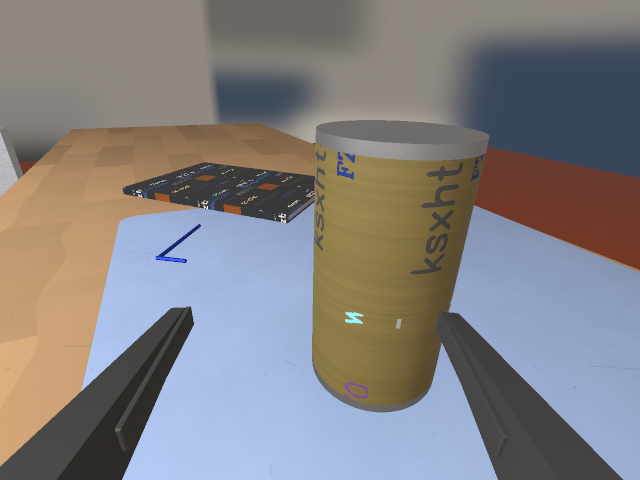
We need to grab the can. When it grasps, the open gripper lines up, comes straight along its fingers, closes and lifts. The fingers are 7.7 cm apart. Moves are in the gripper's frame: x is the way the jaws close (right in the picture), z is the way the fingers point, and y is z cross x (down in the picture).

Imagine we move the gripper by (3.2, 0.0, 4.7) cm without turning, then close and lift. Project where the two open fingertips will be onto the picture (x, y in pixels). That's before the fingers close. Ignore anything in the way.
(303, 248) and (476, 252)

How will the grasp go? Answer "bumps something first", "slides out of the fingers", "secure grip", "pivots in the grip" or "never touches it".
secure grip

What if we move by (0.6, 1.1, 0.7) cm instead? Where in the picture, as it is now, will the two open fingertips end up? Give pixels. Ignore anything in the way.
(221, 327) and (441, 331)

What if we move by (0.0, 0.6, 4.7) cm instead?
(229, 259) and (401, 262)

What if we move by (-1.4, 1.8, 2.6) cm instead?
(185, 310) and (374, 314)

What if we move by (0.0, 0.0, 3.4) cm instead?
(221, 261) and (410, 265)

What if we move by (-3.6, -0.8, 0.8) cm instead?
(85, 276) and (323, 281)

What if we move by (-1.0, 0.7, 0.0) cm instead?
(166, 332) and (403, 336)

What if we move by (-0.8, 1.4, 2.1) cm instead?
(194, 307) and (392, 311)
